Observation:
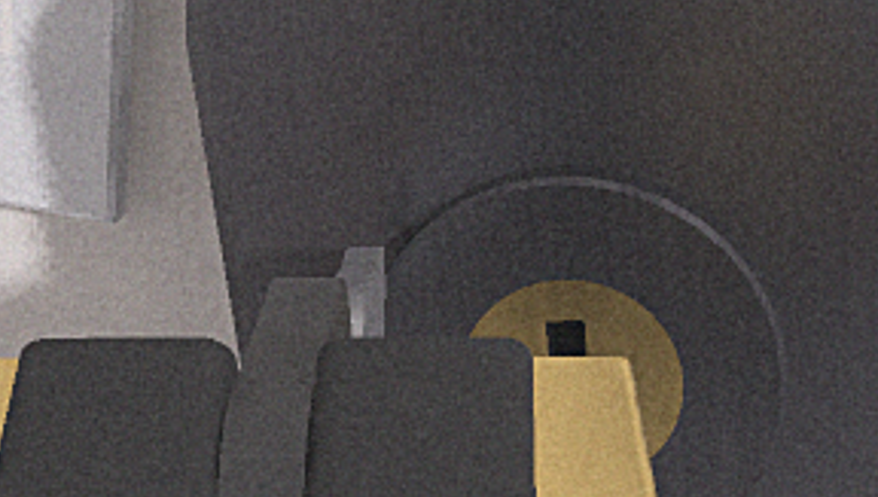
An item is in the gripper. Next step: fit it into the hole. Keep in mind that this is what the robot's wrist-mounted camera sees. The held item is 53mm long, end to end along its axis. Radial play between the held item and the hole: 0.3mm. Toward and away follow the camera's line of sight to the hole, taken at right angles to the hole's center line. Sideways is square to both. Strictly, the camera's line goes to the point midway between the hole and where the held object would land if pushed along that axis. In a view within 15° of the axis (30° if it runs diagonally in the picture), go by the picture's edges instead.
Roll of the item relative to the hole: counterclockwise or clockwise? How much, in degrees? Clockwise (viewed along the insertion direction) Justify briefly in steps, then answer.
Across its leading end, its midline runs from (355, 265) to (384, 265)
Matched to the hole, that would run from (355, 267) to (384, 264)
So it's rolled about 5° clockwise
Answer: clockwise, 5°
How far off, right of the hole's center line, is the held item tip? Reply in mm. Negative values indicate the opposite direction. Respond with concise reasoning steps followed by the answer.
Leading end at (369, 265), hole at (570, 385)
Gap along the axis ≈ 1.5 mm
Pushed straight in, it lands at (374, 257)
Its miss has a component of 230.0 px left
Scale that way ≈ 16.11 px/mm
Offset = 230.0 / 16.11 = 14.3 mm
Answer: -14.3
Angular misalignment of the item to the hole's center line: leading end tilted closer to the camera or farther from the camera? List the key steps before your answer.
If it were straight, the item would be seen about 23° from end-on
It's seen about 19° from end-on
Its tail end leans 23 - 19 = 4° closer to the camera, so its leading end points farther from the camera
Answer: farther
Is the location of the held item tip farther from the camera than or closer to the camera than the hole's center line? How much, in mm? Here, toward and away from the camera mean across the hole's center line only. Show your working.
Leading end at (369, 265), hole at (570, 385)
Gap along the axis ≈ 1.5 mm
Pushed straight in, it lands at (374, 257)
Its miss has a component of 40.5 px closer to the camera
Scale that way ≈ 14.78 px/mm
Offset = 40.5 / 14.78 = 2.7 mm
Answer: closer, 2.7 mm
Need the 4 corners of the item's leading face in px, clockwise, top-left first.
(354, 246), (384, 246), (385, 284), (355, 284)
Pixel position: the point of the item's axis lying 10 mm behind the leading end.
(358, 322)
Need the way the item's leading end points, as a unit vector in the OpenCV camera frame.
[0.00, -0.39, 0.92]
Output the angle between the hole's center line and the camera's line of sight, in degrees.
24°
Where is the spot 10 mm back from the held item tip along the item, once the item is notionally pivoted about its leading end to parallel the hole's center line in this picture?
(332, 326)
